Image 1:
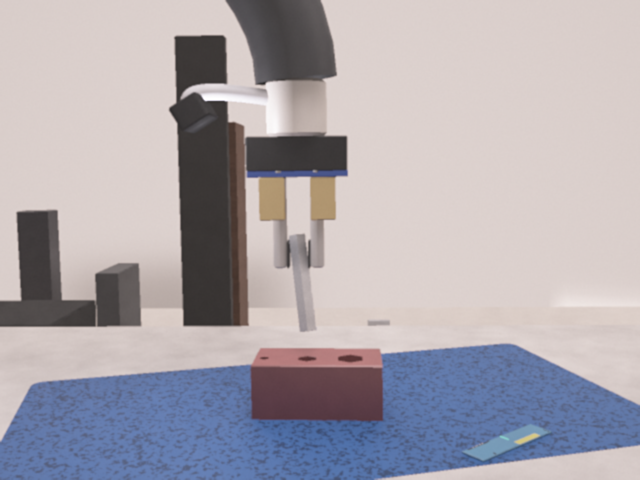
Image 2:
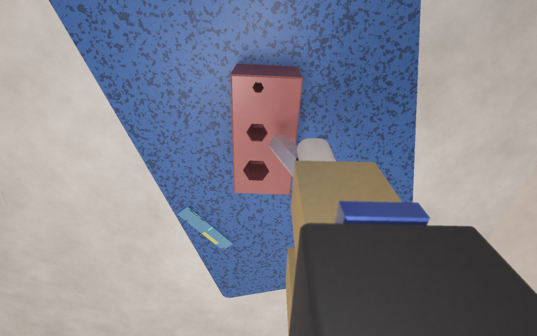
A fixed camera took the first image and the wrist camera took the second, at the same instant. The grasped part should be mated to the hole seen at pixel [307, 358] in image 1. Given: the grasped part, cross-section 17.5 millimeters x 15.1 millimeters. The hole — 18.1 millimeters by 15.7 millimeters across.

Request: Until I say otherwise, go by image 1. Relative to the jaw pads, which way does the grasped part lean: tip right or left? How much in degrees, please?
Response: Right, 6°
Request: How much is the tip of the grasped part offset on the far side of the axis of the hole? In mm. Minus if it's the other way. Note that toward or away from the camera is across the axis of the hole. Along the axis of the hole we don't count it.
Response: 18.4
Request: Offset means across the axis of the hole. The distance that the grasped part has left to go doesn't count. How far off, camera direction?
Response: 18.4 mm too far from the camera.
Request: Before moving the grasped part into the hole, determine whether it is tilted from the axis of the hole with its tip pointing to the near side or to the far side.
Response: Near side
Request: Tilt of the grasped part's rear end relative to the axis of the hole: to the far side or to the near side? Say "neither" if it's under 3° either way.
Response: Far side
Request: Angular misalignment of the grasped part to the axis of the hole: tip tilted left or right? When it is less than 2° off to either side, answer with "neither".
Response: Right
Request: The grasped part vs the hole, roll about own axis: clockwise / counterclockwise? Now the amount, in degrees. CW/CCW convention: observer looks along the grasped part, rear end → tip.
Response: Counterclockwise, 2°
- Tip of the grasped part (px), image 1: (308, 331)
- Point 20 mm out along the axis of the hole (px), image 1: (306, 336)
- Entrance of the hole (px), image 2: (257, 132)
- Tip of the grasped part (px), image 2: (279, 143)
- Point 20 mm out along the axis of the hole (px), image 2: (256, 142)
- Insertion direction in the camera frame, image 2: [-0.01, -0.52, 0.86]
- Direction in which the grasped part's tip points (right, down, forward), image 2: [-0.26, -0.40, 0.88]
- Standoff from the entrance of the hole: 20.2 mm
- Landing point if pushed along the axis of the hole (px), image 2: (278, 133)
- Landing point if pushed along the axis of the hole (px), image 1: (308, 352)
